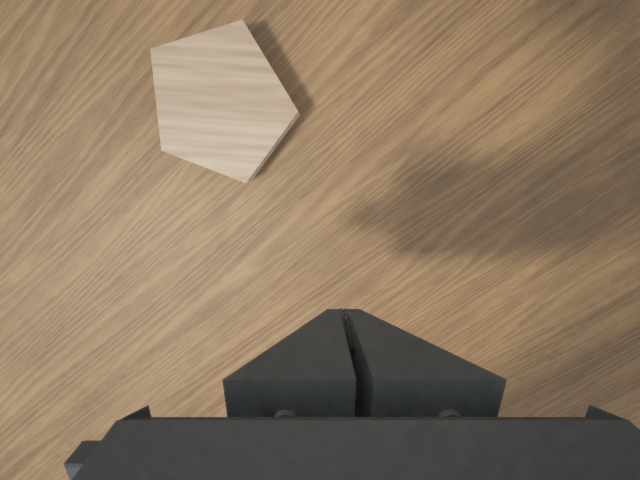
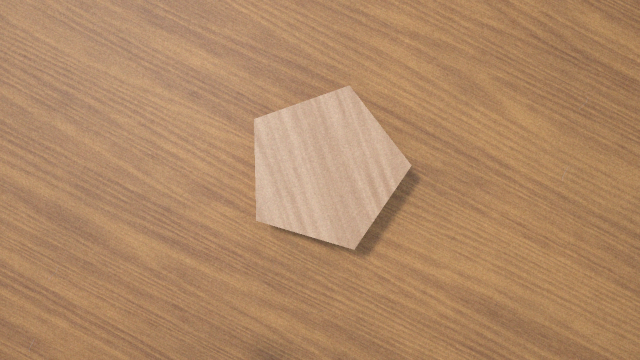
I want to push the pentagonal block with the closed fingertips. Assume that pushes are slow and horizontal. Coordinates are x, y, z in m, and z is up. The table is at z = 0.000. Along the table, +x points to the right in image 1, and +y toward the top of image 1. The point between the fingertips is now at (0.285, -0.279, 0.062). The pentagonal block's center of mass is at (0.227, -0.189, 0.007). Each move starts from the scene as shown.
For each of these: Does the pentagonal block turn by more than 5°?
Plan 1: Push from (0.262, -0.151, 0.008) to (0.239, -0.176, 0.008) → No
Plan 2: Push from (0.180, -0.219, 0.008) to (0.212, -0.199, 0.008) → No
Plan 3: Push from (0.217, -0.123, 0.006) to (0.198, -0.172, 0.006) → Yes
